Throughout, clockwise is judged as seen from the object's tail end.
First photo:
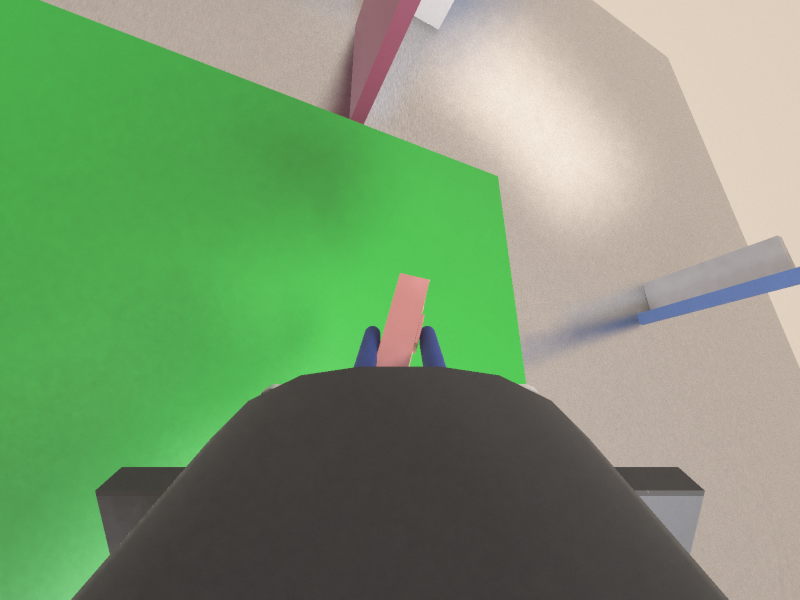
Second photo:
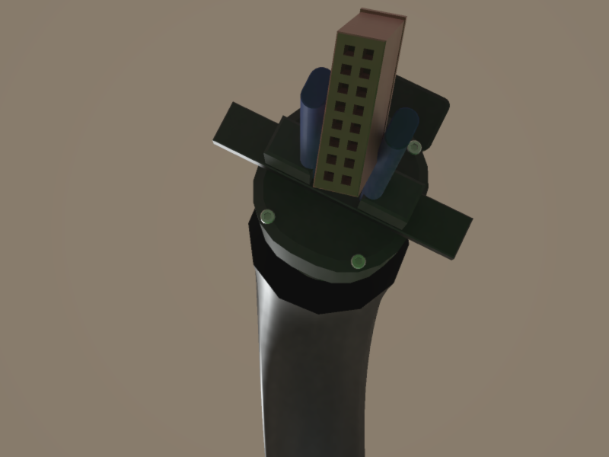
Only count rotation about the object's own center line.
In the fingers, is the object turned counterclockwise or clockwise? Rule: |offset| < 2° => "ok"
Clockwise
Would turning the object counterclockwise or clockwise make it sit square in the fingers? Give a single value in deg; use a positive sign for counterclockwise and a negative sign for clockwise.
+14.3
